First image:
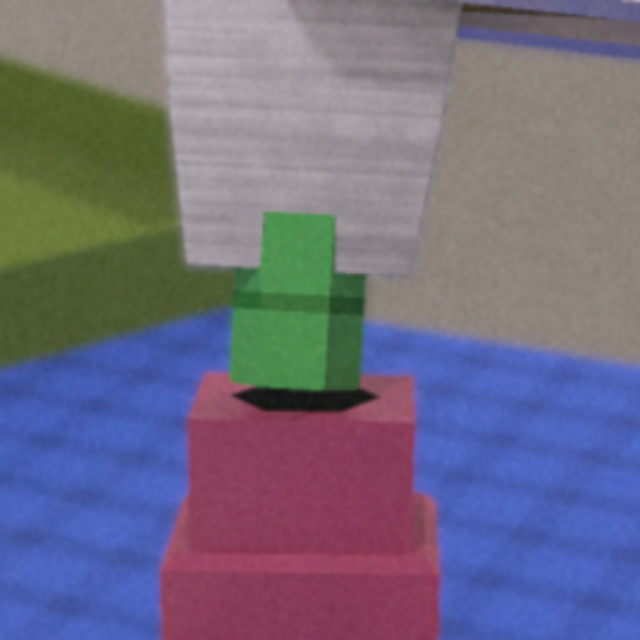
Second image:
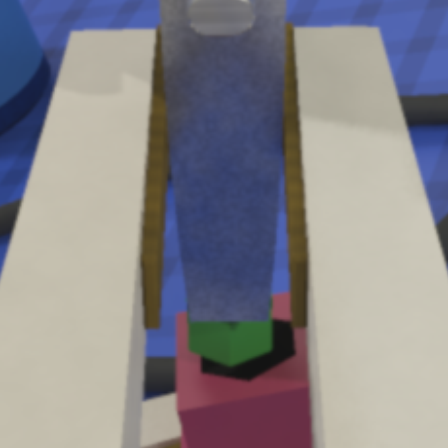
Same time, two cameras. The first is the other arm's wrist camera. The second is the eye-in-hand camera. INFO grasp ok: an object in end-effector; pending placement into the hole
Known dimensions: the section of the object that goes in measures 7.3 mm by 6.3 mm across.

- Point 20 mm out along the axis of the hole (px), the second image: [188, 125]
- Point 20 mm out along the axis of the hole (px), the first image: [306, 25]
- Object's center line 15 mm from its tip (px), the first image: [309, 109]

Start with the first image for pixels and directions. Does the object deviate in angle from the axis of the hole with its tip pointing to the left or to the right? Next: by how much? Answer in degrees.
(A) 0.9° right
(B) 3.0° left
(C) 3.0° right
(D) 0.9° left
B

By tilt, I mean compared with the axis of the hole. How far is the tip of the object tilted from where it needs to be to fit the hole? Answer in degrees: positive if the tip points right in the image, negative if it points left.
-3.0°
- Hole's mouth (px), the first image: [305, 396]
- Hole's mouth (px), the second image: [247, 346]
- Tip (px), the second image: [230, 336]
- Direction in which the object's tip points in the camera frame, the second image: [0.02, 0.85, 0.52]

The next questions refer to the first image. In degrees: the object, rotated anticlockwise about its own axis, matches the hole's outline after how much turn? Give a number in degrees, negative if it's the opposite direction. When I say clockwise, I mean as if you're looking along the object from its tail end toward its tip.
1.8

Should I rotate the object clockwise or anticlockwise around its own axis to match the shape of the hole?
Anticlockwise
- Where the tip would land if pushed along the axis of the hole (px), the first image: [294, 400]
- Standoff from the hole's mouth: 0.1 cm
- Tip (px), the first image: [294, 386]
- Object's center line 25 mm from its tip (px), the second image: [225, 53]

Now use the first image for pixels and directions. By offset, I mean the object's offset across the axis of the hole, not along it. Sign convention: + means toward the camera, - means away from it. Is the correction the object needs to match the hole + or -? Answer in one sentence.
The correction is -.

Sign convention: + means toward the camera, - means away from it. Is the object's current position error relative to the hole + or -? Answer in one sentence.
The error is +.

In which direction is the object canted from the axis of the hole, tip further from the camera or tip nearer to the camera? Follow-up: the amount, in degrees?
Nearer, 11.3°

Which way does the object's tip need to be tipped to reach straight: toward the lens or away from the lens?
Away from the lens, by 11.3°.
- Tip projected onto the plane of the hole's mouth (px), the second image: [232, 345]

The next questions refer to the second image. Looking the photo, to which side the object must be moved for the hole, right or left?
Right

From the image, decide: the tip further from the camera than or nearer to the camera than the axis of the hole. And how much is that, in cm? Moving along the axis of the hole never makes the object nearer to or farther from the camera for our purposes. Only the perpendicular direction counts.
Further, 0.1 cm

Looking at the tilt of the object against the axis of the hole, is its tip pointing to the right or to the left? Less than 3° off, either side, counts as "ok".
Left

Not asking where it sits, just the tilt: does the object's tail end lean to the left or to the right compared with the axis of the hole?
Right
